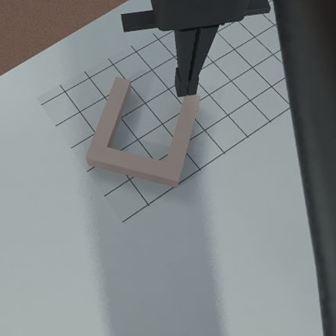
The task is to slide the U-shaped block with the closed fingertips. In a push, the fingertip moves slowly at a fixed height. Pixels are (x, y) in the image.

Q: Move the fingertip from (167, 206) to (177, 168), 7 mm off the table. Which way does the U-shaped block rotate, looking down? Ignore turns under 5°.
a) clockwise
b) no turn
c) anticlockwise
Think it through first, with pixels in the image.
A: In the image, it goes mostly up.
The center of mass is at (142, 138).
The push's line passes right of the center of mass.
Pushing up, right of the center of mass, turns it counterclockwise.
Answer: c
